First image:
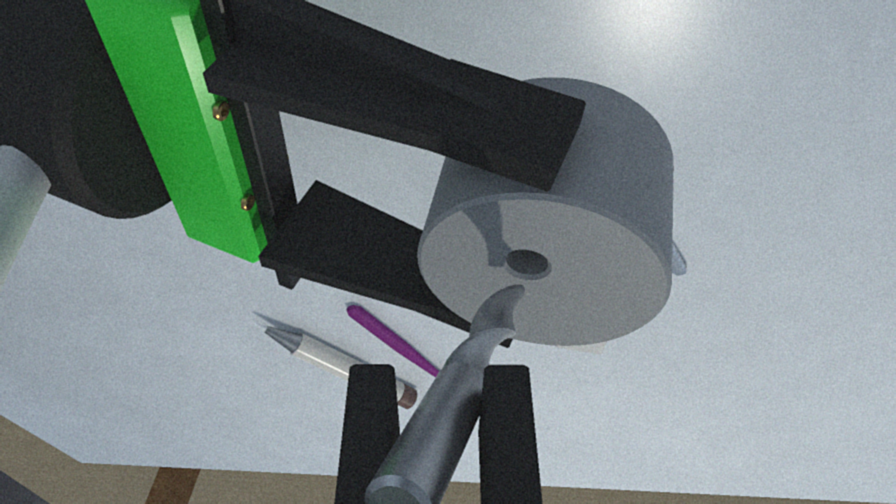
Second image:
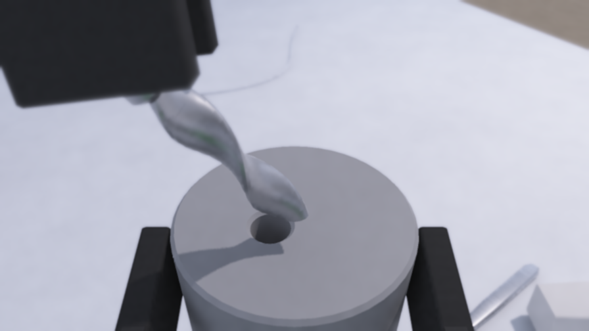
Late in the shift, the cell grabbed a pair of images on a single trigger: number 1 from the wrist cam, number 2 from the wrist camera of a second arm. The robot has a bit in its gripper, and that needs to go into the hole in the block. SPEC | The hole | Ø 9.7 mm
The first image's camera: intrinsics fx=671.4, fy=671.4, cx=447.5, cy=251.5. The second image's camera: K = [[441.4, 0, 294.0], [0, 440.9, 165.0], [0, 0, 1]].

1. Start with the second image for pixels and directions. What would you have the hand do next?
Swing the bit's rear end 33.4 degrees right and 7.5 degrees farther from the camera, pivoting on its leading end. Move the bit 5.1 mm left and 2.6 mm farther from the camera. Then slide it straight in.
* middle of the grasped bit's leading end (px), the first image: (509, 298)
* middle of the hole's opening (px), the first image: (526, 265)
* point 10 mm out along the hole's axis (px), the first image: (520, 301)
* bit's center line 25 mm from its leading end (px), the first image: (484, 344)
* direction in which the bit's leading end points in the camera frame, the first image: [0.28, -0.30, 0.91]
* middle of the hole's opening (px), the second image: (270, 225)
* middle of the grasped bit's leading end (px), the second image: (292, 213)
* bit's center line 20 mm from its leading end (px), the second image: (236, 161)
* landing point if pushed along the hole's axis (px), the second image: (292, 233)
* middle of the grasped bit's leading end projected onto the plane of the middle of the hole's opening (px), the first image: (513, 276)
